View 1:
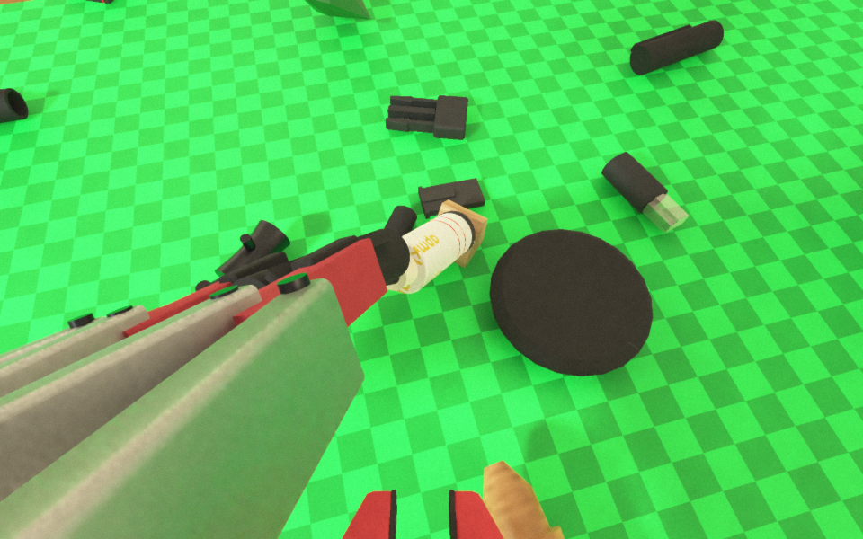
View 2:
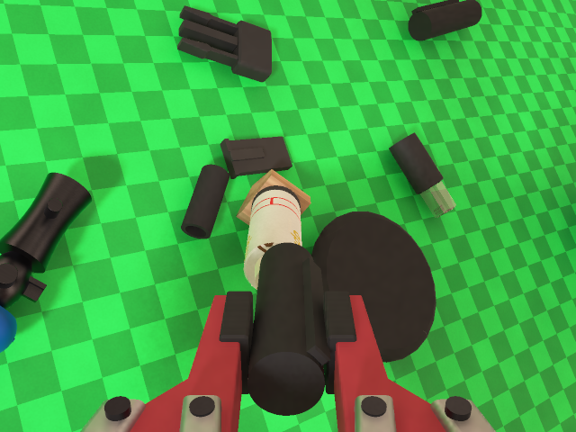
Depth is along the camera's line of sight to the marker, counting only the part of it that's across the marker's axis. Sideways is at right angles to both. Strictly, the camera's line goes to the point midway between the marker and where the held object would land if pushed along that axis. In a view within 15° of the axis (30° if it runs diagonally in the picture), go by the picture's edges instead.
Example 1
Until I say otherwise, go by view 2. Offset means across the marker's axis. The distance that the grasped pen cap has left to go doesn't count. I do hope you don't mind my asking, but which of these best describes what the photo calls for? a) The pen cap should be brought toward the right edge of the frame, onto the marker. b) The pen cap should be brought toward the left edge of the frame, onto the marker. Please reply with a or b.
b

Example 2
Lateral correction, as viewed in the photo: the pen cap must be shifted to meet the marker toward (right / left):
Left

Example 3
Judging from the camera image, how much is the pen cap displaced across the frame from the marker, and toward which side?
4.4 mm toward the right

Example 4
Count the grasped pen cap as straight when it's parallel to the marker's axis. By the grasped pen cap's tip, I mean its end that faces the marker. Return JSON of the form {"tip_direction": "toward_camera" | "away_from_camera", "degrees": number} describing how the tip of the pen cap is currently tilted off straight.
{"tip_direction": "away_from_camera", "degrees": 3}

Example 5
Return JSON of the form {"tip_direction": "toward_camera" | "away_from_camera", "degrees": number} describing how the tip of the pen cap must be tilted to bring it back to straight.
{"tip_direction": "toward_camera", "degrees": 3}

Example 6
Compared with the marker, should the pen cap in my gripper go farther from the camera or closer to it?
It should go farther from the camera.
